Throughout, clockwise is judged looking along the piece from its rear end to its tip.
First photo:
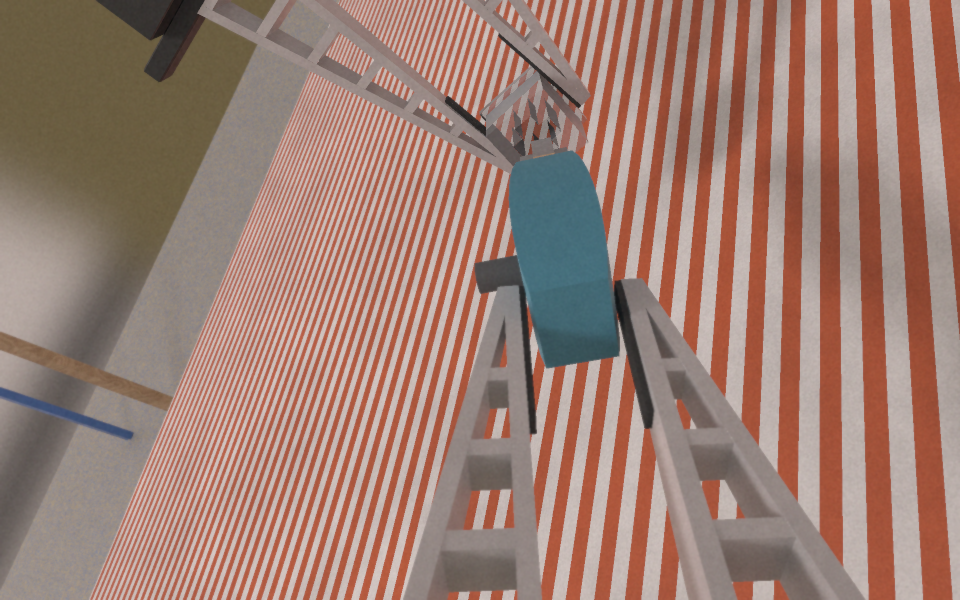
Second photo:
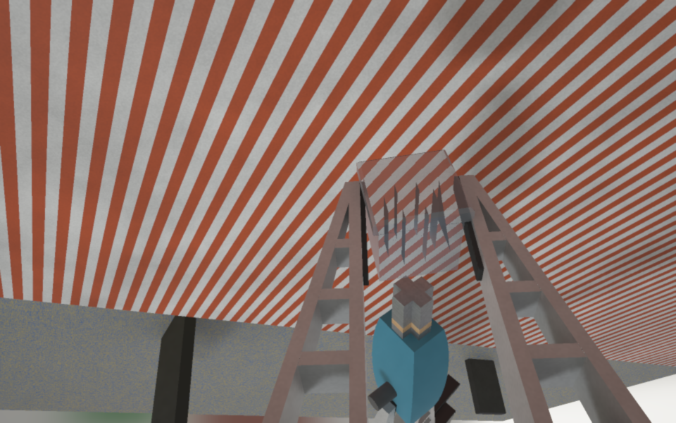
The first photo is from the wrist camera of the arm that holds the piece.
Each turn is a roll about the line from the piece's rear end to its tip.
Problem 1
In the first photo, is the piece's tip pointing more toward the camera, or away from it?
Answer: away
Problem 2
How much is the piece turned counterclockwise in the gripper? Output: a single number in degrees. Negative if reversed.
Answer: 8
